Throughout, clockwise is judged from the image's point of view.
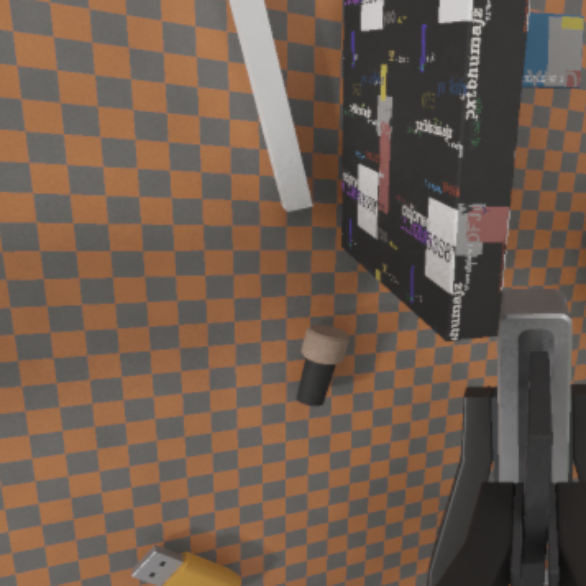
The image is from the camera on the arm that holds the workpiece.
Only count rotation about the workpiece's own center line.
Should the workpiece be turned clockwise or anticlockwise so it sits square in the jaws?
anticlockwise
